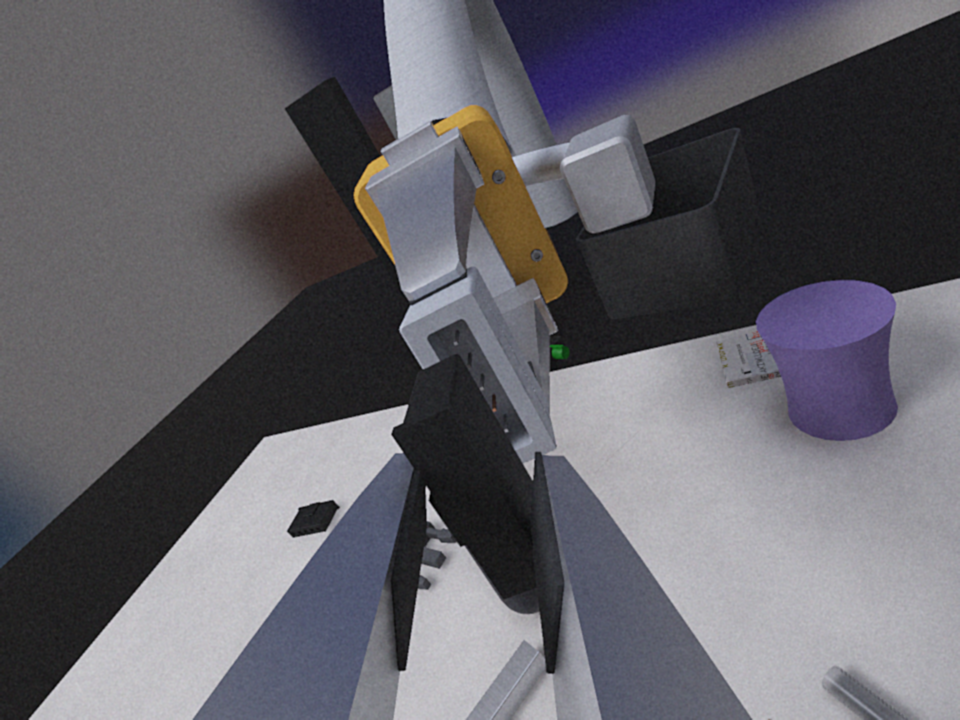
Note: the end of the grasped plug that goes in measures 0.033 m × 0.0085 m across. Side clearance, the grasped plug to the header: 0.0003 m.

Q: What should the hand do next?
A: It's lined up and straight, so slide it straight in.
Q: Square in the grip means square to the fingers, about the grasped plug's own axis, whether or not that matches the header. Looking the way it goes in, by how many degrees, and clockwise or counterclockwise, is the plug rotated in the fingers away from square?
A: It's rotated 28.5° counterclockwise away from square.
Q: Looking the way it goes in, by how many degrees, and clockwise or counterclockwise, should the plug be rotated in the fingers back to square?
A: It should be rotated 28.5° clockwise back to square.
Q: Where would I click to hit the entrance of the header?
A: (481, 391)
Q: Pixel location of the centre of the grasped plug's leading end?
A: (480, 434)
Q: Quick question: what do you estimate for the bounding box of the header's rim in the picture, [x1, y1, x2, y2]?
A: [425, 317, 534, 458]
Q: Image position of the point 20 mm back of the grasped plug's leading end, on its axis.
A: (478, 504)
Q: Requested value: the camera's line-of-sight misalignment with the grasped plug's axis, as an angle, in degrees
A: 31.5 degrees
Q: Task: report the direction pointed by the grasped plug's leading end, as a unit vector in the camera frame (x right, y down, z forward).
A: [0.02, -0.39, 0.92]
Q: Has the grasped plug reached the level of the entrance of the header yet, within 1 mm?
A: no
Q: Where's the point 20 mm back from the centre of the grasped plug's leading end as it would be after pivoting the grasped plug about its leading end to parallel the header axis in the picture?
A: (478, 503)
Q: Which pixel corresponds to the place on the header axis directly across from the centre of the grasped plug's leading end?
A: (480, 433)
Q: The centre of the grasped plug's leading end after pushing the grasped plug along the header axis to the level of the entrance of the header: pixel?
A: (482, 391)
